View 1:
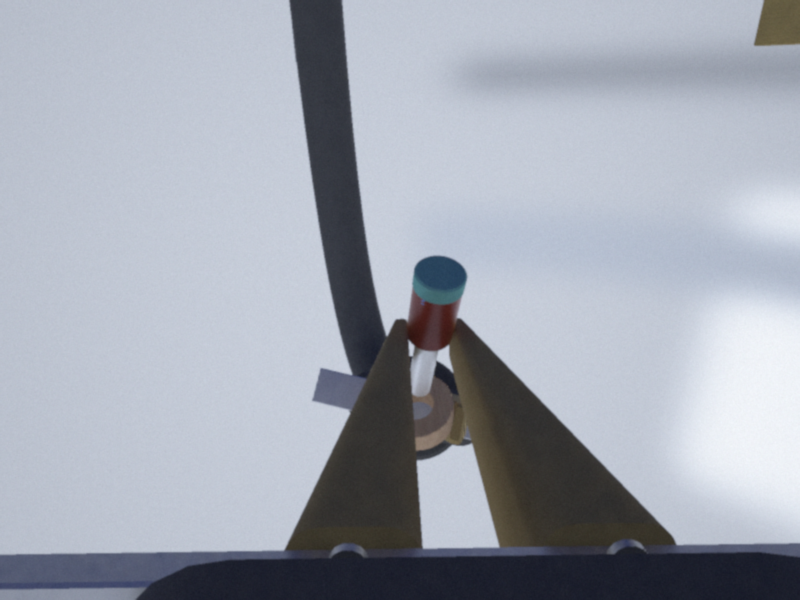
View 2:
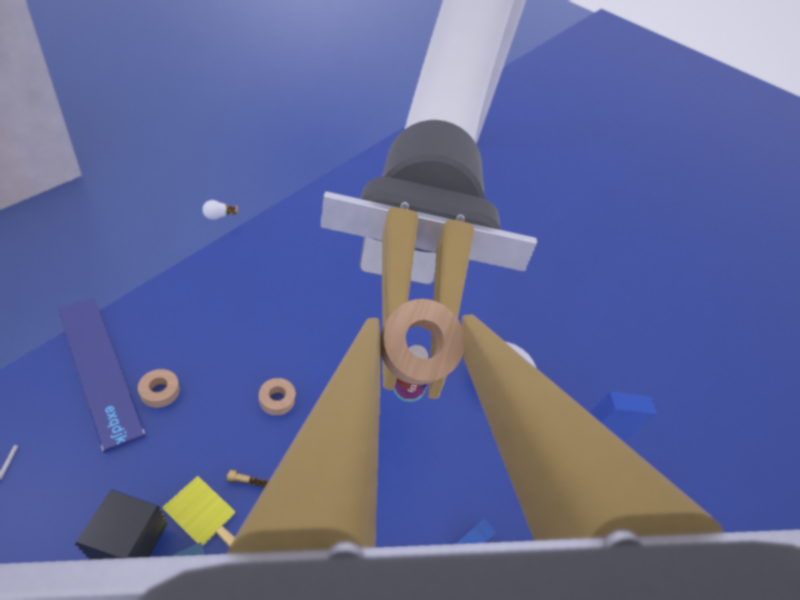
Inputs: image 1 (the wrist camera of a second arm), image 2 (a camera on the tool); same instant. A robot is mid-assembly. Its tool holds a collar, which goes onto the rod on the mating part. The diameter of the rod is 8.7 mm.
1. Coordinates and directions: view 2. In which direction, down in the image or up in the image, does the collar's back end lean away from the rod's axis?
down
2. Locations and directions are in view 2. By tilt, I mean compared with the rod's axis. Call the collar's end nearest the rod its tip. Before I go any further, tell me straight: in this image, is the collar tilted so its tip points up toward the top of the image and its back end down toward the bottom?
Yes
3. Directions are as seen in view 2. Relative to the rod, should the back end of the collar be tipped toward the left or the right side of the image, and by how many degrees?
Toward the left side, 10 degrees
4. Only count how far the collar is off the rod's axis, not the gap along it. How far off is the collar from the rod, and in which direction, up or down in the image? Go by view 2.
2 mm up
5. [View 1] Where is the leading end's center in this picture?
[416, 403]
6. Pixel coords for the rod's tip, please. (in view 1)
[419, 387]
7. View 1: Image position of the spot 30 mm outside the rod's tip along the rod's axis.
[411, 427]
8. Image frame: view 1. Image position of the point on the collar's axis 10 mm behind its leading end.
[418, 416]
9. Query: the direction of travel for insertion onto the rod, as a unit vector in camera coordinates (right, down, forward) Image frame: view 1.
[0.08, -0.69, -0.72]
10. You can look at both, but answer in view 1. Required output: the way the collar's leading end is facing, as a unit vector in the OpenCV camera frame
[-0.11, -0.67, -0.73]
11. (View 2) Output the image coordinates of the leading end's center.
[417, 344]
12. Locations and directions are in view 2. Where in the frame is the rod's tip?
[416, 356]
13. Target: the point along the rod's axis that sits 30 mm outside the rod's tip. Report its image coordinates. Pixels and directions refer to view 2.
[422, 334]
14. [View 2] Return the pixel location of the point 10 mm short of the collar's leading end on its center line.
[424, 339]
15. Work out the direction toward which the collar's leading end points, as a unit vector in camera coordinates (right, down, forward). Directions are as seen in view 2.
[-0.21, 0.28, 0.94]
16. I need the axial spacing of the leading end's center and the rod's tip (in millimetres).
8 mm
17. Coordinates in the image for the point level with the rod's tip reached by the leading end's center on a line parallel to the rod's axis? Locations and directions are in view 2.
[416, 350]
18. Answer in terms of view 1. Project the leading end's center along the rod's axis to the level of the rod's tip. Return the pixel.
[418, 392]
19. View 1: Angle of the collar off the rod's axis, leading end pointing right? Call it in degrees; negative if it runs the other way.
-10
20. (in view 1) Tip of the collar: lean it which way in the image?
Right
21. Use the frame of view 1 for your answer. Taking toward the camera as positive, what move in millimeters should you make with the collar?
-2 mm
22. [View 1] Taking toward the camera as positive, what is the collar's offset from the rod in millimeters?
2 mm
